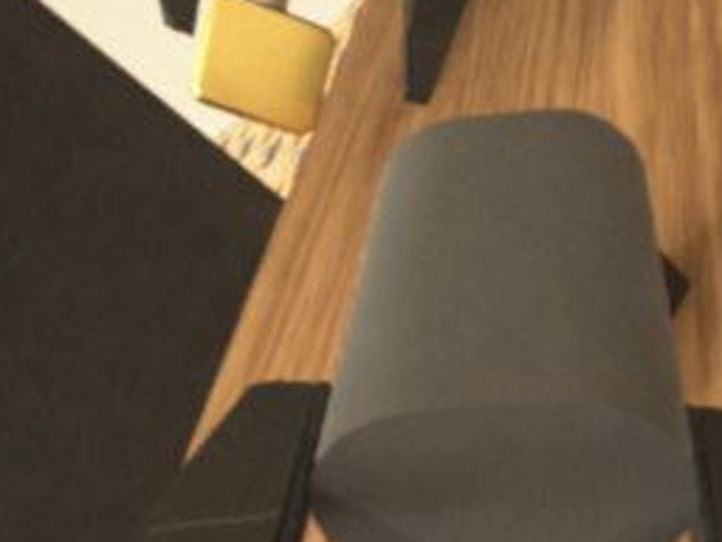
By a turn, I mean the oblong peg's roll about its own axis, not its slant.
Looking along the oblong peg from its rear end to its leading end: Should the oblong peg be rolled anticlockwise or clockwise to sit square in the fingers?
Clockwise

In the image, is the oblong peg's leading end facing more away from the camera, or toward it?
Away
